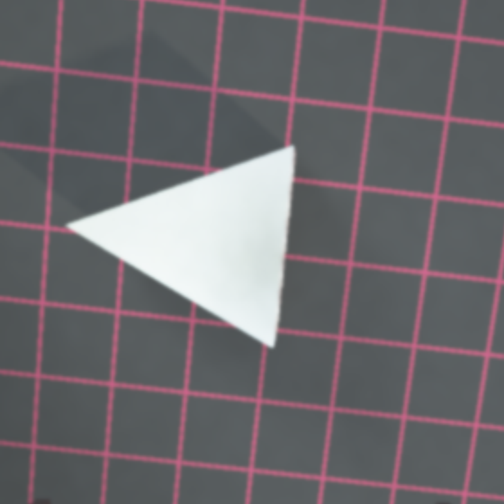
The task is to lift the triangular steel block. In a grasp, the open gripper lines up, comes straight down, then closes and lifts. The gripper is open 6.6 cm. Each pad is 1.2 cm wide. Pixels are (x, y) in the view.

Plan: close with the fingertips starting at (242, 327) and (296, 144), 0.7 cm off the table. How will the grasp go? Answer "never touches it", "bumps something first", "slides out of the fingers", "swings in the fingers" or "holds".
holds
